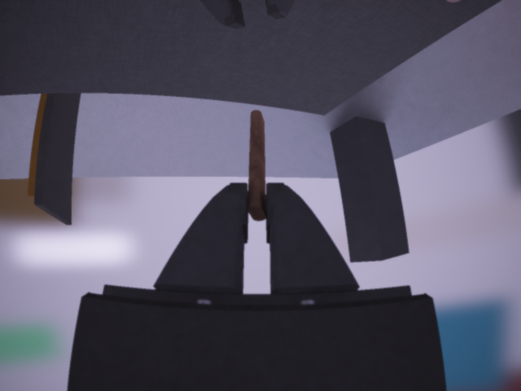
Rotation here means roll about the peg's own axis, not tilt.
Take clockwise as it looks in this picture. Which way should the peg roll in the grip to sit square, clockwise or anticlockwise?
Clockwise

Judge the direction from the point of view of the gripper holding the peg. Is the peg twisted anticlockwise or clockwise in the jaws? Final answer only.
Anticlockwise
